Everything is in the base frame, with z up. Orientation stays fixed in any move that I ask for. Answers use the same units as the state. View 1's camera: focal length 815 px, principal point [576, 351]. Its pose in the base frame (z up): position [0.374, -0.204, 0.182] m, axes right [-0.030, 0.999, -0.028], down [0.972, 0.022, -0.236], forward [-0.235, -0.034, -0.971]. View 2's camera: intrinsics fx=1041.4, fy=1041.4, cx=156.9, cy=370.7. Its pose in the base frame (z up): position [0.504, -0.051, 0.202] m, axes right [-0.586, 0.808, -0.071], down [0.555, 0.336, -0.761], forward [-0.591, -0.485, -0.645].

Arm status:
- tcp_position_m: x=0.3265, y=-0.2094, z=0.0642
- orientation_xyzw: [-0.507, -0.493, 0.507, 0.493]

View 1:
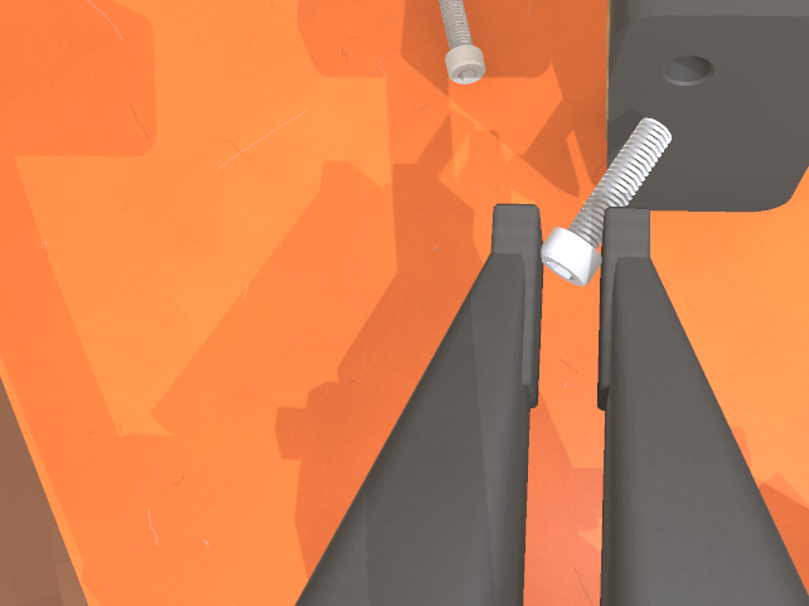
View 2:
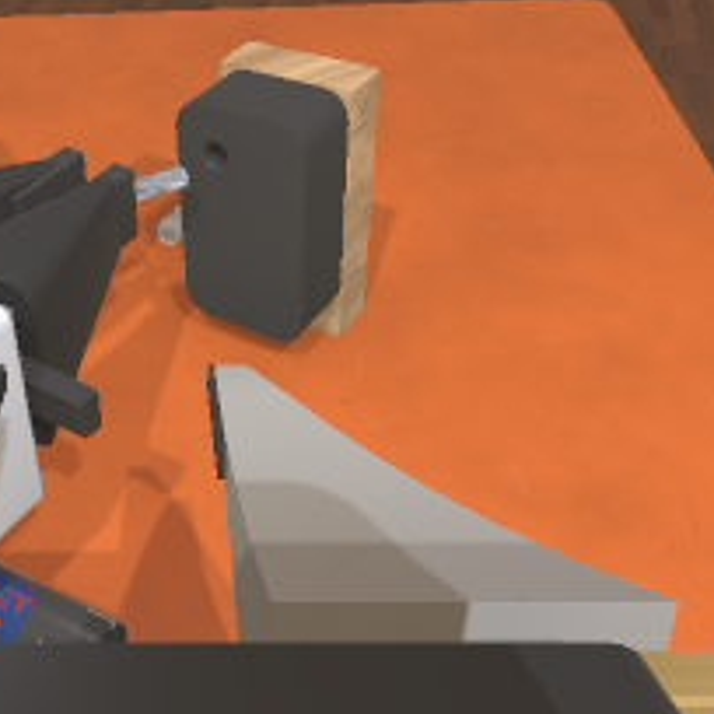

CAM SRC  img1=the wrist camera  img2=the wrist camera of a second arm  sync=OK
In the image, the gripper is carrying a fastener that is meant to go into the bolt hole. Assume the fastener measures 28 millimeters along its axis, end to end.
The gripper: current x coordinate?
0.3265 m
